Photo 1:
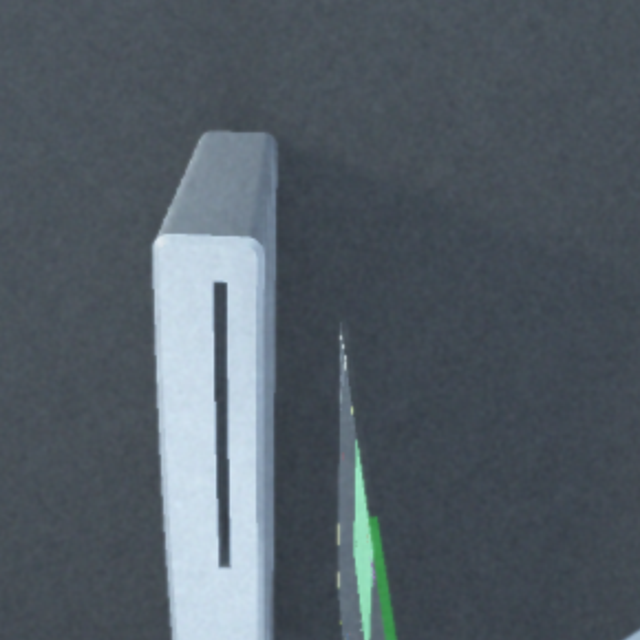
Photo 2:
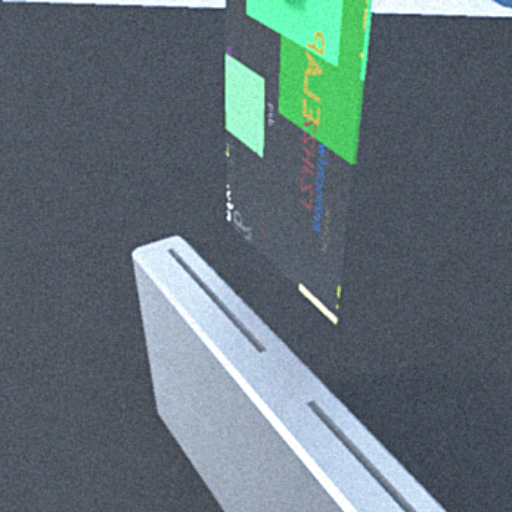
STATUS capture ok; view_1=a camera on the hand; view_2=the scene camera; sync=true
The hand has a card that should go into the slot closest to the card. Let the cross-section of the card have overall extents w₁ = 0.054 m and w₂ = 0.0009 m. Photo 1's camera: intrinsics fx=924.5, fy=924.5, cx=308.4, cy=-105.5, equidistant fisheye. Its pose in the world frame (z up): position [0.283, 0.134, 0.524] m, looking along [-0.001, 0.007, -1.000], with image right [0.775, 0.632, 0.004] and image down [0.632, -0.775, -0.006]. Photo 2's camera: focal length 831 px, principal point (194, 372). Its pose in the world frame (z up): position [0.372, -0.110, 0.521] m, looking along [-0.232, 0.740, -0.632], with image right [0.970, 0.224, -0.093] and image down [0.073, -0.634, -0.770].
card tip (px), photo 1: (342, 468)
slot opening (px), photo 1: (222, 439)
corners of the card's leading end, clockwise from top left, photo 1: (340, 328), (346, 328), (343, 580), (338, 580)
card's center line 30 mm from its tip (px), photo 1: (357, 606)
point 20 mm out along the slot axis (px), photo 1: (210, 515)
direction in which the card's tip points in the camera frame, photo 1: [-0.04, -0.06, 1.00]
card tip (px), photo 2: (278, 268)
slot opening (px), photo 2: (212, 295)
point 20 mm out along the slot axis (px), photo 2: (205, 227)
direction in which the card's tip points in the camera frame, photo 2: [0.04, 0.74, 0.67]
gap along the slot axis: 3.4 mm
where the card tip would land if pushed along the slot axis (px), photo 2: (279, 279)
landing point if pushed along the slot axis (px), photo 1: (341, 456)
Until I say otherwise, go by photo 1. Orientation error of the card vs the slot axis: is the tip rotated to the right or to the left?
left
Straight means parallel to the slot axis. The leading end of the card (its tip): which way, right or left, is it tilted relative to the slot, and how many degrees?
Left, 2°
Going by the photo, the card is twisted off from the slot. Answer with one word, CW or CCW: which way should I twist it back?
CW
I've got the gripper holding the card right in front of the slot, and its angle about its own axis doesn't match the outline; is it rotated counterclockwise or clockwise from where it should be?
It's rotated 2° counterclockwise from where it should be.
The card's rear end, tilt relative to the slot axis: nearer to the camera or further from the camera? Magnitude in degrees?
further, 4 deg
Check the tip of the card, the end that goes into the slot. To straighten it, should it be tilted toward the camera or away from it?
Away from it
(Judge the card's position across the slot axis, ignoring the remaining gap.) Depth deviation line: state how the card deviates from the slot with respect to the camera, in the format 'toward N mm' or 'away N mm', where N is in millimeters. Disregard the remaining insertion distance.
away 2.3 mm
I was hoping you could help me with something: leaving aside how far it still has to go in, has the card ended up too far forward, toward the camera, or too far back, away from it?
back
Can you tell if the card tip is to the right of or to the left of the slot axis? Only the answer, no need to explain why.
right
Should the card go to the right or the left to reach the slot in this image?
The left
